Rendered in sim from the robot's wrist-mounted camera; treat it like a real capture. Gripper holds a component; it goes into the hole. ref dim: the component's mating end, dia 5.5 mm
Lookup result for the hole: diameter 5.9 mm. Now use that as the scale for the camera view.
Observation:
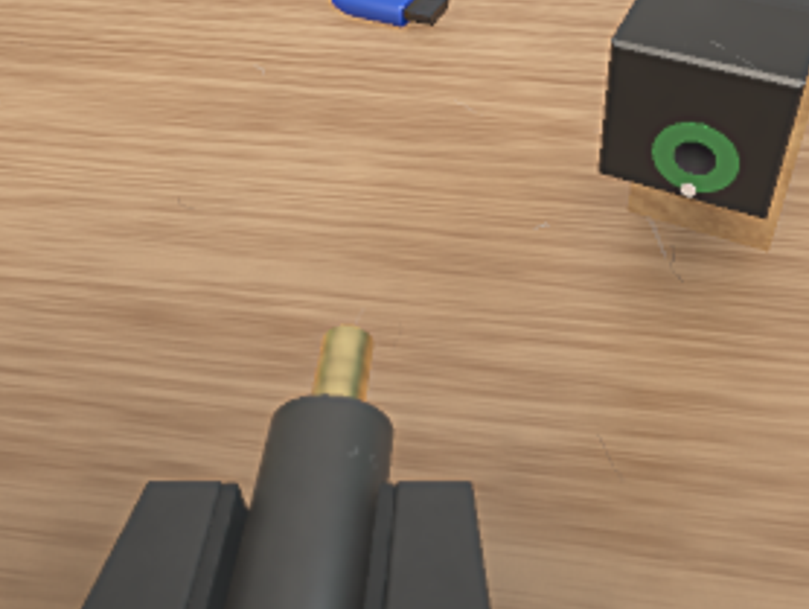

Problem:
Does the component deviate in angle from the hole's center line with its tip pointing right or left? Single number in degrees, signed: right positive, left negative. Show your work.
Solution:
Tip at [349, 336]
20 mm back along its center line: [315, 523]
If it were straight, that would be at [229, 505]
The difference has a component of 85.6 px right
At about 11.21 px/mm, that's 85.6 / 11.21 = 7.6 mm
Its tail end leans asin(7.6 / 20) = 22° that way, so its tip points left
So: -22
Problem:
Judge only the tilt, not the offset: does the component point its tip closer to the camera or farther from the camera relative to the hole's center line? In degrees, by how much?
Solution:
8° farther
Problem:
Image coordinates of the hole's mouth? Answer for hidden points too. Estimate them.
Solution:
[694, 158]
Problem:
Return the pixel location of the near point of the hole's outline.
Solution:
[704, 144]
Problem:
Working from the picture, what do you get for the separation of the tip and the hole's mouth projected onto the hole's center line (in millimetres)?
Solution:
45.2
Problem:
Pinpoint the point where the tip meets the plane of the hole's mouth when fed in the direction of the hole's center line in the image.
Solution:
[512, 105]
